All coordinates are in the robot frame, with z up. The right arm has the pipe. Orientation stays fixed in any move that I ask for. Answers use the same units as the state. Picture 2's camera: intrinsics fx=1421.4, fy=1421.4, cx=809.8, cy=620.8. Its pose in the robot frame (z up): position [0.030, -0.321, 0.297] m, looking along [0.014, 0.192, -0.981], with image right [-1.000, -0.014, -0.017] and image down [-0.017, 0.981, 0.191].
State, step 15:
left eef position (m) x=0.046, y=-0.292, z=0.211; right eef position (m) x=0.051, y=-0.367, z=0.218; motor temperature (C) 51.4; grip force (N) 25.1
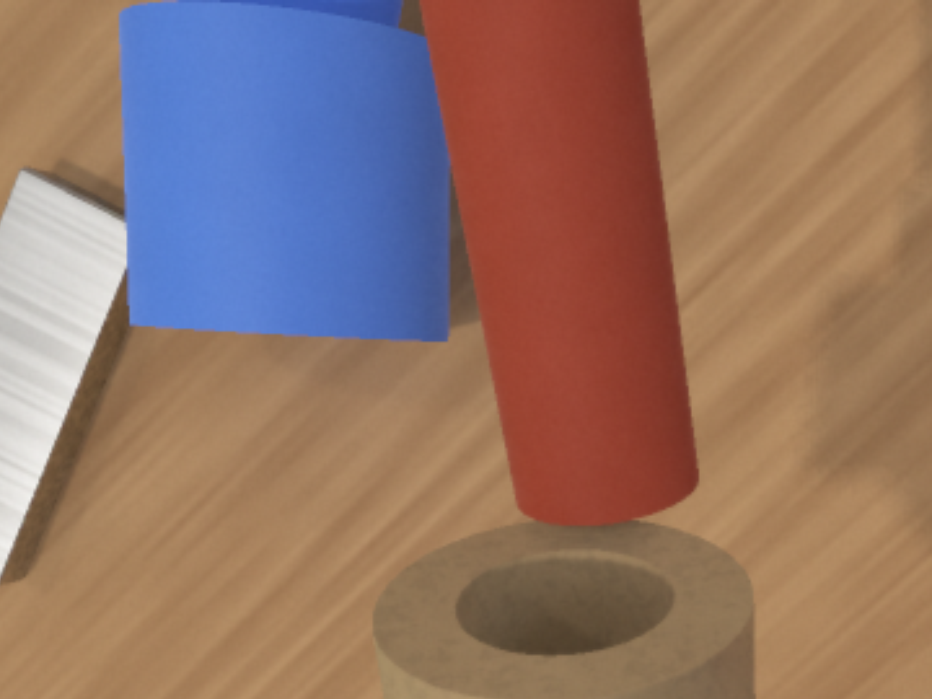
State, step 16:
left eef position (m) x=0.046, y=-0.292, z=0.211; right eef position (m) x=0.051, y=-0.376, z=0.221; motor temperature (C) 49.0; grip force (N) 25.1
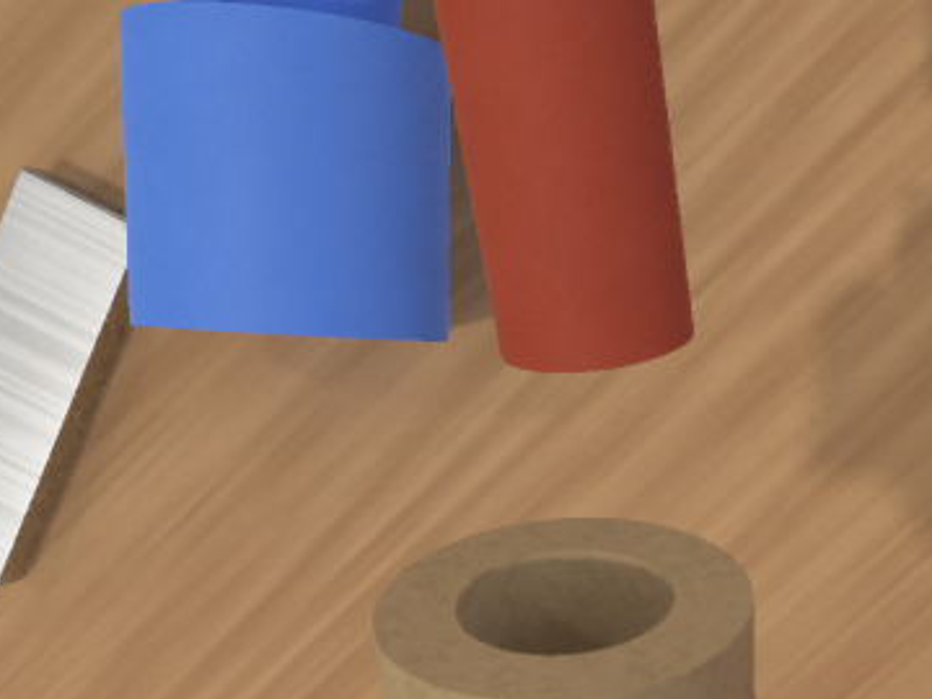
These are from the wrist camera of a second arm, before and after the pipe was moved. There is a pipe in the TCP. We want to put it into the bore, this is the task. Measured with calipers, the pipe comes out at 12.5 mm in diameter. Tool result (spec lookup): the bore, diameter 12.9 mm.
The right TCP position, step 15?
x=0.051, y=-0.367, z=0.218
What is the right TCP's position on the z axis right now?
0.221
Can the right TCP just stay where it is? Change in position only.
x=0.000, y=0.000, z=0.000
